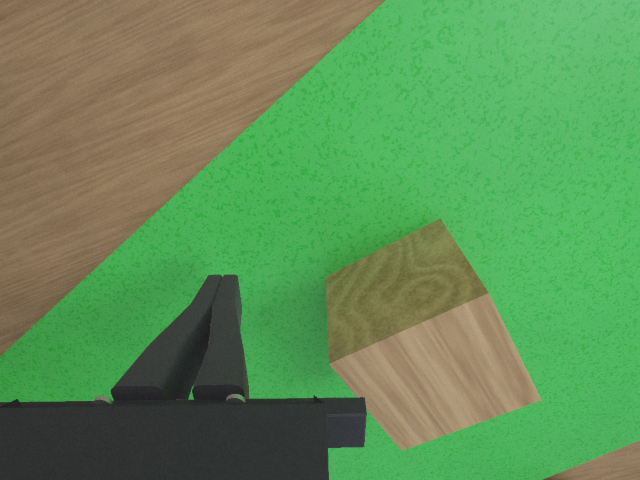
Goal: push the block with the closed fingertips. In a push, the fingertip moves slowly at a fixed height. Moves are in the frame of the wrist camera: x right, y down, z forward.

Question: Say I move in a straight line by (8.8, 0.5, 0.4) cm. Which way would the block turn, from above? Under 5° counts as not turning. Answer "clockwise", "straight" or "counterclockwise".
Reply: clockwise

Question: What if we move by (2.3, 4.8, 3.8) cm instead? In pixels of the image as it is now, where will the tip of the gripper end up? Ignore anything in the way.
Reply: (287, 377)

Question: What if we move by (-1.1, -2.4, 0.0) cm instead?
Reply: (198, 235)

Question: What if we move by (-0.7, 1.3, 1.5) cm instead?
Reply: (218, 317)

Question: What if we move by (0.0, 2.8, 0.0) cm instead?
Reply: (225, 361)

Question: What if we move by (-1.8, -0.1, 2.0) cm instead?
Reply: (197, 284)
